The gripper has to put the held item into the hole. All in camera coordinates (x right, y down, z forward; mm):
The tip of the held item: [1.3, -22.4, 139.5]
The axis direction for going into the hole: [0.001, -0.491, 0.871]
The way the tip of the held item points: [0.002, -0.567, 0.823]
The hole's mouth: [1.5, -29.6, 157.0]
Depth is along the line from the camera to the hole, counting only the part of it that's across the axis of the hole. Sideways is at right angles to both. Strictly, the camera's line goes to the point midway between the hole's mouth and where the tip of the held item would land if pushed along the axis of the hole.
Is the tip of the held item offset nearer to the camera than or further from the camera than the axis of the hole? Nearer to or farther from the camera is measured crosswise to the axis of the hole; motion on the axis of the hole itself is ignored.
nearer
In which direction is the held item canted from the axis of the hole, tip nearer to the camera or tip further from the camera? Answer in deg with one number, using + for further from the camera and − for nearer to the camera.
-5.1
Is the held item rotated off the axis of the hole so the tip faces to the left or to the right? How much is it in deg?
0.2° right
